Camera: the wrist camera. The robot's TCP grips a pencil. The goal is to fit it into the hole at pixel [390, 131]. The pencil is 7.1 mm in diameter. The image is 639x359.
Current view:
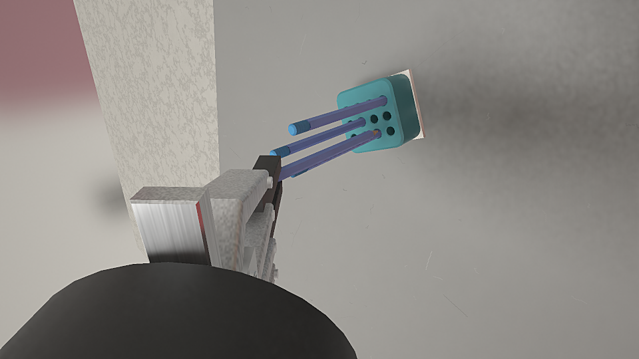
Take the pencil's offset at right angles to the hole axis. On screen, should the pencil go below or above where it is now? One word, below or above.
below

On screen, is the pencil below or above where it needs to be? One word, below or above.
above

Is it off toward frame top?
Yes

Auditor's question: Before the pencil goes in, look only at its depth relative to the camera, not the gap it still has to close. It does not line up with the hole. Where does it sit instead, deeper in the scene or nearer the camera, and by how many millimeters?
Deeper in the scene, 2 mm

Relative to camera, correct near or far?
Near

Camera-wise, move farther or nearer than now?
Nearer
